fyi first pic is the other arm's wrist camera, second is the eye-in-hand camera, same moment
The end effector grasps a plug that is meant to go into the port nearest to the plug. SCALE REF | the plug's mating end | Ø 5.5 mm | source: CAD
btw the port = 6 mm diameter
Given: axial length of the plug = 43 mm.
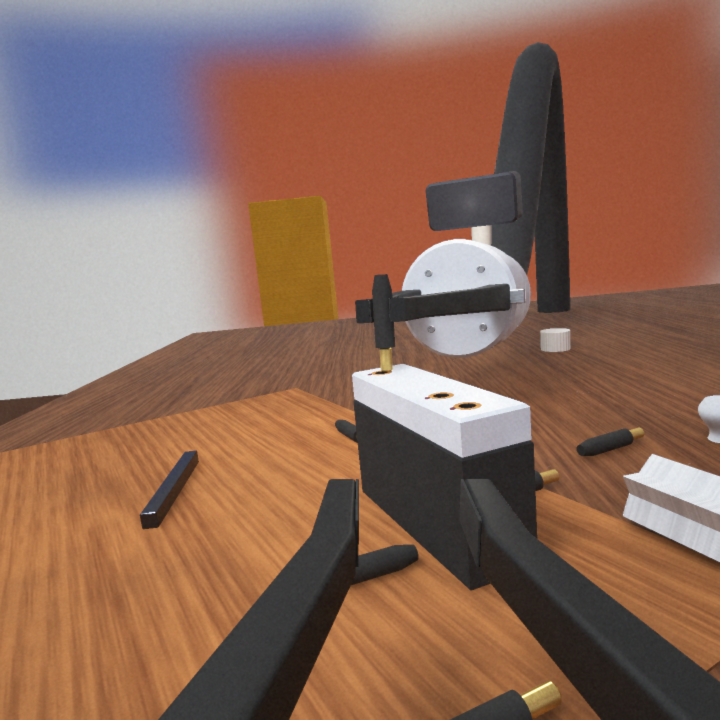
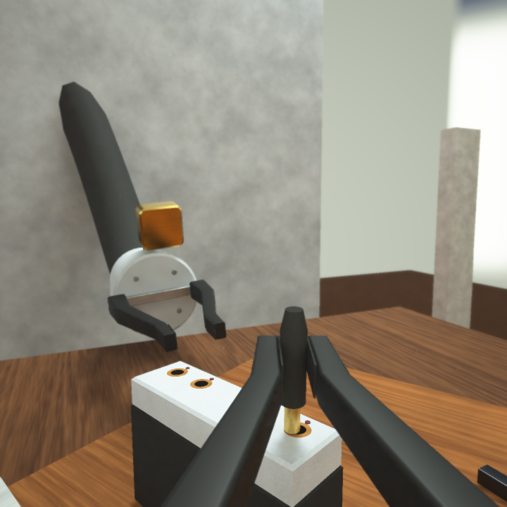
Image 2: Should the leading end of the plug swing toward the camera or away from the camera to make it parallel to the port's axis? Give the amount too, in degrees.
Toward, 5°
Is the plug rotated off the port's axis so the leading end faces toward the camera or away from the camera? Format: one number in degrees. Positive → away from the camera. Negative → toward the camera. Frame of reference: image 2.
5
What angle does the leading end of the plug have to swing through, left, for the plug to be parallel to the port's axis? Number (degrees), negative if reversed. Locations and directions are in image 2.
-1
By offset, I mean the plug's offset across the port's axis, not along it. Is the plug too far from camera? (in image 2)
No
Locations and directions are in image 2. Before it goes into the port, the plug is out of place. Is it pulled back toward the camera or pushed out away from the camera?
Pulled back
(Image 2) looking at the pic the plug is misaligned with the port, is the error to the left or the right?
to the left
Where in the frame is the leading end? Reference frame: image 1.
(386, 371)
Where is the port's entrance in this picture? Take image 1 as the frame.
(381, 372)
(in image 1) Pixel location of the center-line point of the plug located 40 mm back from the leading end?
(381, 281)
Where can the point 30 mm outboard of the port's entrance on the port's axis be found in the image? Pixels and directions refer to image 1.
(375, 306)
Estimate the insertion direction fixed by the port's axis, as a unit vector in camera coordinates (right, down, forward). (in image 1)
[0.10, 0.98, 0.19]
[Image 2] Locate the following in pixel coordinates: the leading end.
(291, 430)
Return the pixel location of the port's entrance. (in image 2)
(297, 429)
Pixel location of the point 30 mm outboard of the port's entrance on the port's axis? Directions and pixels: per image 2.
(298, 344)
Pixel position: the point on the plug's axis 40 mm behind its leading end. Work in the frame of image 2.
(294, 318)
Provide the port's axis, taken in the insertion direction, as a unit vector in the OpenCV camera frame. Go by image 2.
[0.00, 0.99, 0.11]
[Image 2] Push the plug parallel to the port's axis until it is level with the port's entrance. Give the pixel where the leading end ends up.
(291, 431)
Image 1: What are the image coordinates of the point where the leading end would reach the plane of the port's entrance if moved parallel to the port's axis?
(386, 372)
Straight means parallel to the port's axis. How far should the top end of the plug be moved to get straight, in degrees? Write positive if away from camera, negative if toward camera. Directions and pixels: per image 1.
-4°
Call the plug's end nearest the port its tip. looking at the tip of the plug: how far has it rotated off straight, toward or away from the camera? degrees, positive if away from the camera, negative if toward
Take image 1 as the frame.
-4°
